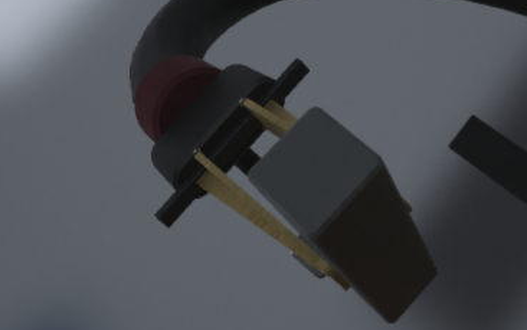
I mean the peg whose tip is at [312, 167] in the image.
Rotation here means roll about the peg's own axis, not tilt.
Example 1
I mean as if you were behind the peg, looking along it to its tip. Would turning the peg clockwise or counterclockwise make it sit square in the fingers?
Clockwise
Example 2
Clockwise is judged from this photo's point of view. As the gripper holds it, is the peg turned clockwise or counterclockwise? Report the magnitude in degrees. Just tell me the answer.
2.7° clockwise
